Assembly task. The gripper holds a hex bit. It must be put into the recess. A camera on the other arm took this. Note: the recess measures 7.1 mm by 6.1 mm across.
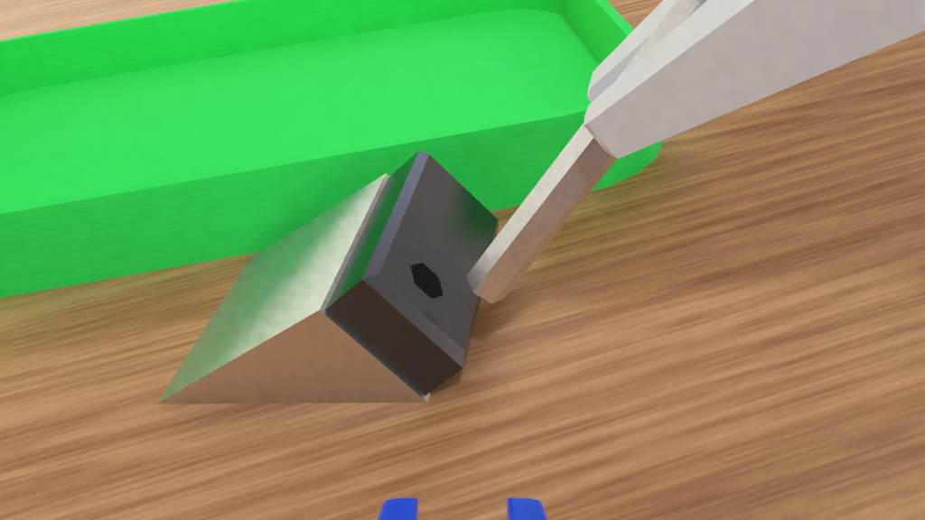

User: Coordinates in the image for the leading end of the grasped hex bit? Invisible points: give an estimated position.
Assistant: [483, 289]
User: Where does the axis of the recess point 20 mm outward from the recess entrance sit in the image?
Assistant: [520, 205]
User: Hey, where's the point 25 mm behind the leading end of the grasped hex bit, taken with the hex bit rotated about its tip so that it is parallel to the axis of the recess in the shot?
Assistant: [609, 192]
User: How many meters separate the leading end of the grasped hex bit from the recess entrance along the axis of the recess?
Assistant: 0.0061 m
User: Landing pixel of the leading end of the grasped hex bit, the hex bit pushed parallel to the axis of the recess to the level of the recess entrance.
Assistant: [455, 310]
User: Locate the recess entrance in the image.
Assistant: [427, 280]
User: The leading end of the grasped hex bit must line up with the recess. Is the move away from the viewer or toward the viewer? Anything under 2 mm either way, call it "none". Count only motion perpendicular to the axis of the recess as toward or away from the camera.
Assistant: none
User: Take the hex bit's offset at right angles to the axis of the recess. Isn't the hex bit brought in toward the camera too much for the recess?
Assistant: No
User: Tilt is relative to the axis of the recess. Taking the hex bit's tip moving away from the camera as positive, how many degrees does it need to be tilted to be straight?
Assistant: -4.5°
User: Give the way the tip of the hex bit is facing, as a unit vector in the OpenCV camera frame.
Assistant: [-0.51, 0.68, 0.52]
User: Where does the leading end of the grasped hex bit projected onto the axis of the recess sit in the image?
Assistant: [454, 258]
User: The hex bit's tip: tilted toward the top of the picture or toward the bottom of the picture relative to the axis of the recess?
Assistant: down
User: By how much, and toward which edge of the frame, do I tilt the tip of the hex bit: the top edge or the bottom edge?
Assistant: 12.2° toward the top edge
